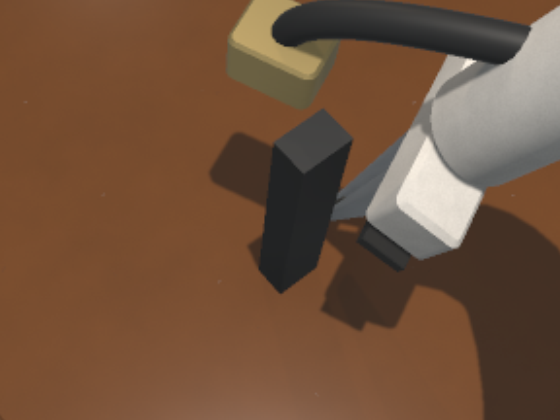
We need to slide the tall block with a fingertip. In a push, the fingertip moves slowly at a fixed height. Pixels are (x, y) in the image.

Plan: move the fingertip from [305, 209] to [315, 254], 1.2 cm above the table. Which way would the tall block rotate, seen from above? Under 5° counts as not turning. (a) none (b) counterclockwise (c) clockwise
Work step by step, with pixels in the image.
In the image, it goes mostly down.
The center of mass is at [298, 214]. Projected to the push's height, it's at [289, 259].
The push's line passes right of the center of mass.
Pushing down, right of the center of mass, turns it clockwise.
Answer: c
